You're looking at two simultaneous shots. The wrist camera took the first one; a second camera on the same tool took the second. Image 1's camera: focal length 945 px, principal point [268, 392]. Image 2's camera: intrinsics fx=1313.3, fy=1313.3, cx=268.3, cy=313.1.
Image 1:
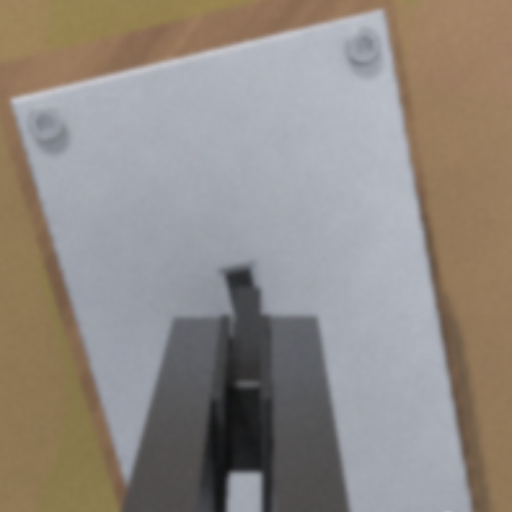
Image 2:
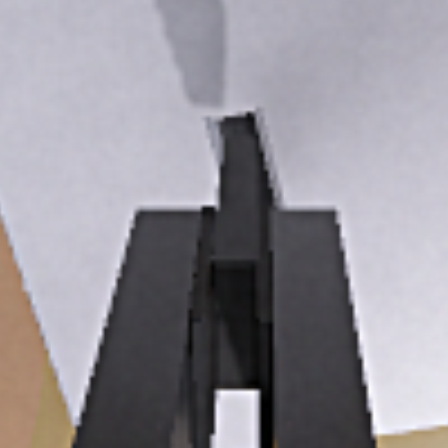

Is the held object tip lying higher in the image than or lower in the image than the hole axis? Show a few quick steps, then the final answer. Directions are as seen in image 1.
Tip at [249, 323], hole at [246, 309]
Gap along the axis ≈ 9.2 mm
Pushed straight in, it lands at [246, 313]
Its miss has a component of 4.2 px toward the bottom of the picture
Scale that way ≈ 4.86 px/mm
Offset = 4.2 / 4.86 = 0.9 mm
Answer: lower
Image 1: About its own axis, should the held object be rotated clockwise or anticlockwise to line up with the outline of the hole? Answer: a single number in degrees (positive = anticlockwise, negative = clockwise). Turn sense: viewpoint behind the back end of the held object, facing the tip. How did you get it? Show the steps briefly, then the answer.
Across its tip, its midline runs from [239, 323] to [259, 323]
Matched to the hole, that would run from [239, 325] to [258, 321]
So it's rolled about 13° clockwise
Answer: 13
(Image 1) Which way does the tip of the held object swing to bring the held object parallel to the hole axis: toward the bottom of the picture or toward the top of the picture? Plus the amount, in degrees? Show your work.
Tip at [249, 323]
30 mm back along its center line: [246, 383]
If it were straight, that would be at [260, 366]
The difference has a component of 16.9 px toward the bottom of the picture
At about 5.88 px/mm, that's 16.9 / 5.88 = 2.9 mm
Its back end leans asin(2.9 / 30) = 6° that way, so its tip points toward the top of the picture
Answer: 6° down
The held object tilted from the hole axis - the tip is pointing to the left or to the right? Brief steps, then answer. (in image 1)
Tip at [249, 323]
30 mm back along its center line: [246, 383]
If it were straight, that would be at [260, 366]
The difference has a component of 13.7 px to the left
At about 6.09 px/mm, that's 13.7 / 6.09 = 2.2 mm
Its back end leans asin(2.2 / 30) = 4° that way, so its tip points to the right
Answer: right
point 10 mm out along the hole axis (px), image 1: [249, 320]
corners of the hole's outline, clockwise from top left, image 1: [224, 275], [250, 268], [268, 342], [242, 348]
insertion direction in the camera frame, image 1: [-0.08, -0.30, 0.95]
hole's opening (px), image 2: [246, 169]
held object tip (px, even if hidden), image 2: [241, 188]
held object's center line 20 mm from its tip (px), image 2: [238, 237]
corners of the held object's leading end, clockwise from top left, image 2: [226, 139], [254, 139], [255, 236], [227, 236]
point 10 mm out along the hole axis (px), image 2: [240, 196]
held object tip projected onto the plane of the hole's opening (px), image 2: [246, 163]
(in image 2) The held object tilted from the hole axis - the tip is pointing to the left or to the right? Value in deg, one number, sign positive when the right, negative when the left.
-3
